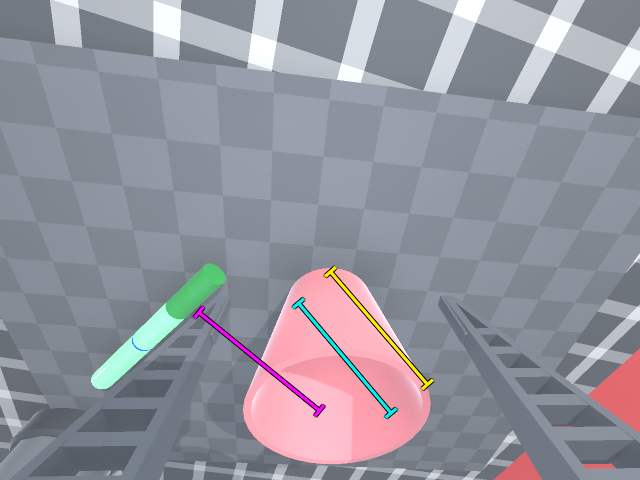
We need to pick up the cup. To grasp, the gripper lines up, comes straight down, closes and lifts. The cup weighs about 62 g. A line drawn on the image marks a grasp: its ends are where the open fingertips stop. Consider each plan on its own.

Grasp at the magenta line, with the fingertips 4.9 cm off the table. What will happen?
A finger hits the cup on the way in.

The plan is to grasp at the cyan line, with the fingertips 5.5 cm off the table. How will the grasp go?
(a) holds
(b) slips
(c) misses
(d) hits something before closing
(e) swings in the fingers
a

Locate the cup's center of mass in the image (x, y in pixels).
(331, 342)
